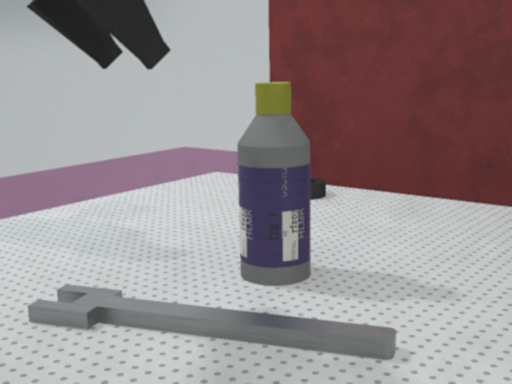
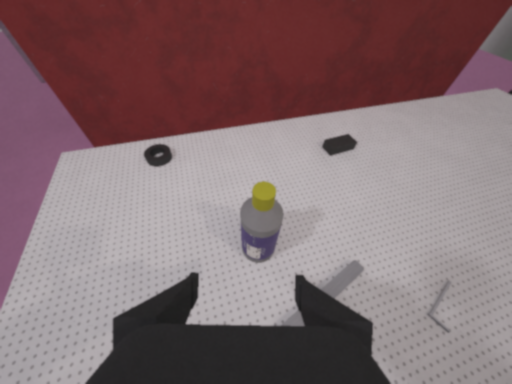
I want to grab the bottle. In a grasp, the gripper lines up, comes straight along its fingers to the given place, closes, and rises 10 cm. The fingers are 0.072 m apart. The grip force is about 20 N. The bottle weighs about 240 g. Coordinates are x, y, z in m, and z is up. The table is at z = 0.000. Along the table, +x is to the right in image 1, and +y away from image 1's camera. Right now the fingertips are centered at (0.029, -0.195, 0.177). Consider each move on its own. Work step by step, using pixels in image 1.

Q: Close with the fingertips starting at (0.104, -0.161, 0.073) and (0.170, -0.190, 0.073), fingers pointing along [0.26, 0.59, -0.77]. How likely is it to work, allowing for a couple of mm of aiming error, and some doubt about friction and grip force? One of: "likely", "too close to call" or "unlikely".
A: Open fingertips: (244, 191) and (331, 197)
Their height above the table: 0.073 m
Way in: a finger hits the bottle at (242, 172).
Answer: unlikely

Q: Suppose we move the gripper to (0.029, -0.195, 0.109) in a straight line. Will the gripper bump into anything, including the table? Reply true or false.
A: Path of the gripper's tip: (134, 60) to (139, 155)
Height above the table: 0.177 m to 0.109 m
Nothing is in the way.
Answer: false

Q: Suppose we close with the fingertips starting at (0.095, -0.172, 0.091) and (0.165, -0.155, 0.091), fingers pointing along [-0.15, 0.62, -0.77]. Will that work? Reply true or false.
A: Open fingertips: (231, 172) and (320, 167)
Their height above the table: 0.091 m
Way in: clear.
The fingers overlap it by 0.024 m from their tips.
Width at the pads: 0.053 m
Once gripped, the pads press on it about 20° from head-on.
Weight: about 240 g
Center of mass: (274, 197)
The pads can hold that.
Answer: true

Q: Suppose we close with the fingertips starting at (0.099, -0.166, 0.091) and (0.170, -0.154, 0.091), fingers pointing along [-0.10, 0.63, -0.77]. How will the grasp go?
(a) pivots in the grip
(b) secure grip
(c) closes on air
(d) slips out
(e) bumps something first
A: Open fingertips: (236, 170) and (326, 166)
Their height above the table: 0.091 m
Way in: clear.
The fingers overlap it by 0.026 m from their tips.
Width at the pads: 0.055 m
Once gripped, the pads press on it about 15° from head-on.
Weight: about 240 g
Center of mass: (274, 197)
The pads can hold that.
Answer: b
